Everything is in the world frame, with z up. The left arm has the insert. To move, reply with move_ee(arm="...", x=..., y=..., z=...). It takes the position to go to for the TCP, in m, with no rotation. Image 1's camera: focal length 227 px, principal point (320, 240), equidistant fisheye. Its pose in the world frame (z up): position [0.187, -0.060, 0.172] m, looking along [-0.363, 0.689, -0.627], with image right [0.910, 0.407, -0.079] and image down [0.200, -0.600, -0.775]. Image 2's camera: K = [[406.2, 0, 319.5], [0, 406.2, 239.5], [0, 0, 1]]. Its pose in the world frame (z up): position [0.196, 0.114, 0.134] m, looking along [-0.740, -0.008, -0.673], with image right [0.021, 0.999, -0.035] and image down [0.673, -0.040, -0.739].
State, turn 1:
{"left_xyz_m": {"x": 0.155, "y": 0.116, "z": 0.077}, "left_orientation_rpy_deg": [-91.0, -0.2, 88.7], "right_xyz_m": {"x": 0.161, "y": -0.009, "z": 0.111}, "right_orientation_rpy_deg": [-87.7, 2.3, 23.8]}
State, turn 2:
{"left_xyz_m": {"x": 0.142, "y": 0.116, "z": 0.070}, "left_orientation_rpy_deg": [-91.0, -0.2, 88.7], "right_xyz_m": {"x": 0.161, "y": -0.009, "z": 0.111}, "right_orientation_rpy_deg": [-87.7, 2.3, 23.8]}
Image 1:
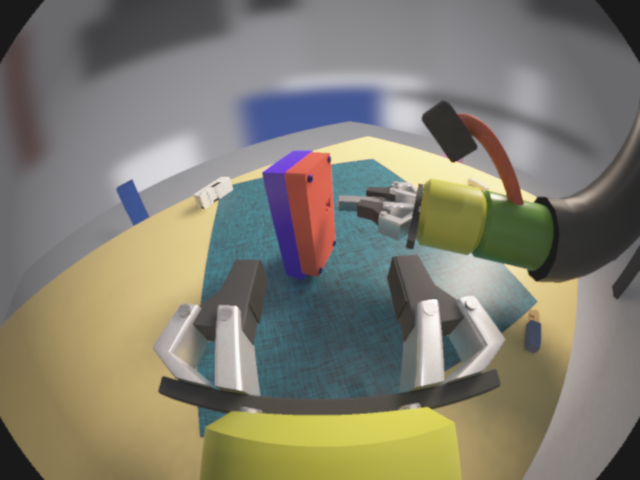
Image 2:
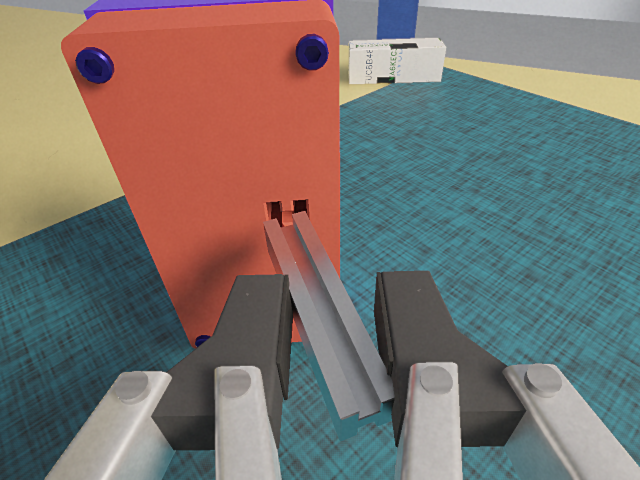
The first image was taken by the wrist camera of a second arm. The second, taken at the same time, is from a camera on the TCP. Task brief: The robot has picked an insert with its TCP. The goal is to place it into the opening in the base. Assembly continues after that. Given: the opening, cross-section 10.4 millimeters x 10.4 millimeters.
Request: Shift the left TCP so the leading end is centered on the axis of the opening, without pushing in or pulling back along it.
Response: move_ee(arm="left", x=0.142, y=0.116, z=0.066)
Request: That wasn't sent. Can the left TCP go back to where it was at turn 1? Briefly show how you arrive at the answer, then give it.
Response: Now at {"x": 0.142, "y": 0.116, "z": 0.070}
Move by {"x": 0.013, "y": 0.000, "z": 0.007}
x: 0.142 + 0.013 = 0.155
y: 0.116 + 0.000 = 0.116
z: 0.070 + 0.007 = 0.077
So: move_ee(arm="left", x=0.155, y=0.116, z=0.077)
